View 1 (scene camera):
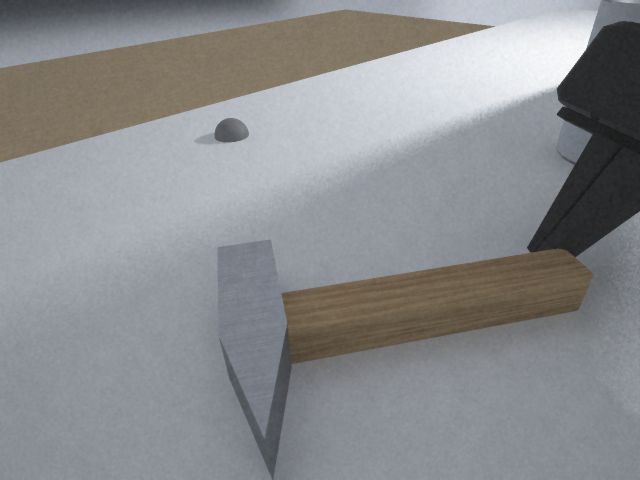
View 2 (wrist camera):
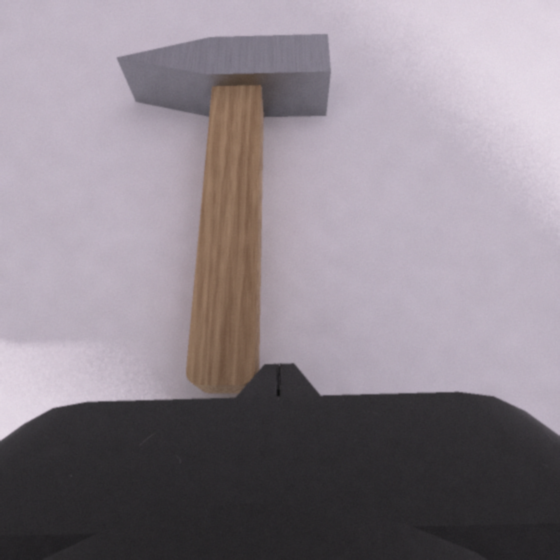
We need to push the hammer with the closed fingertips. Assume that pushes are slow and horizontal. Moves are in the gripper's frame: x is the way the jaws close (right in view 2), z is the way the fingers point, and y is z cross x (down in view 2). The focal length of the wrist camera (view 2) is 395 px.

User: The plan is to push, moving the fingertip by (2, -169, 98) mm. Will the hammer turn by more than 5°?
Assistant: Yes

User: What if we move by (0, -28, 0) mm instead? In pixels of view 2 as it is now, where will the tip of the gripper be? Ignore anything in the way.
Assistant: (277, 315)

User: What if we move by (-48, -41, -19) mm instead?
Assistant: (135, 292)

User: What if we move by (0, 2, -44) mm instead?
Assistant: (278, 446)
